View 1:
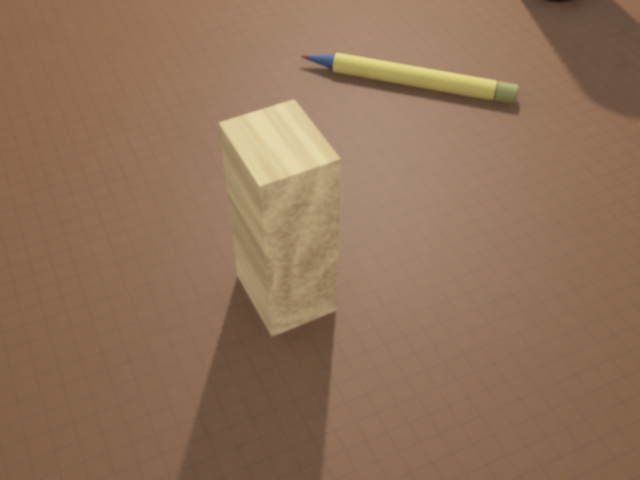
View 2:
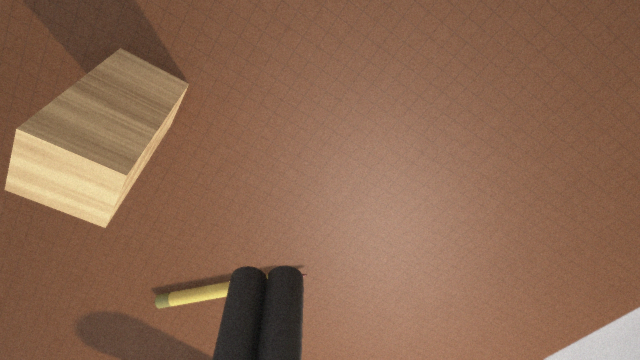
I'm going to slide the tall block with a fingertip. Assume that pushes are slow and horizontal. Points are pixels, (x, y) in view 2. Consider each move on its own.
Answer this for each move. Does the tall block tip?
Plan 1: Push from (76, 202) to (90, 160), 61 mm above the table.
Yes
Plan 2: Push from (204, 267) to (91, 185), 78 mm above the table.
Yes
